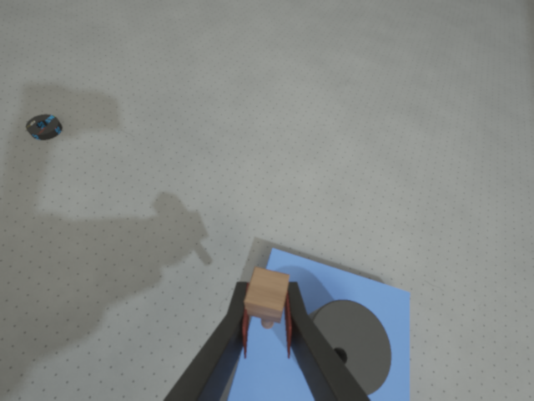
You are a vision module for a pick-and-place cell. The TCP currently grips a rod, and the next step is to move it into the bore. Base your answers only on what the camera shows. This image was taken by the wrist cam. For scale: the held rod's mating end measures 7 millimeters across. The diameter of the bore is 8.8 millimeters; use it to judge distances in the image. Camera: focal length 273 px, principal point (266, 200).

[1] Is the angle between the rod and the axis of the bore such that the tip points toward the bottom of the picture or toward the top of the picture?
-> Down

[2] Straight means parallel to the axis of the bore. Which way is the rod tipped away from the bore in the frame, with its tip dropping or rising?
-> dropping

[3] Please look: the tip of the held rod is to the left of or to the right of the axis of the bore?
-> Left

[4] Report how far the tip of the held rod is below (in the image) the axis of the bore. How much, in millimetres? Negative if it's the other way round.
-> -15.6

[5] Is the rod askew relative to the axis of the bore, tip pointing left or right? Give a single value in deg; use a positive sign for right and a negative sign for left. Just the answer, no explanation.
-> 7

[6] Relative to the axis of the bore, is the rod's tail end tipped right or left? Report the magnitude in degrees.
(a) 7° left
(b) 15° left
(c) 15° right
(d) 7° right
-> a
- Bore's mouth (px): (339, 356)
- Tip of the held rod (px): (267, 322)
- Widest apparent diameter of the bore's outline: 20 px
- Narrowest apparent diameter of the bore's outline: 16 px
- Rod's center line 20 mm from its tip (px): (267, 310)
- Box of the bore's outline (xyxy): [331, 347, 347, 366]
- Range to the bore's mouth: 16.9 cm
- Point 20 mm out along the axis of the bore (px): (354, 355)
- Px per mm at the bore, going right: 1.8
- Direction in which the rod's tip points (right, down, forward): [0.00, 0.62, 0.78]
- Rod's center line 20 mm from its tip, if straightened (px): (273, 316)
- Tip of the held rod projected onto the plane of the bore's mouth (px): (266, 322)
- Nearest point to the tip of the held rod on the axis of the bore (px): (341, 356)
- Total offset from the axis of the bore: 41.3 mm
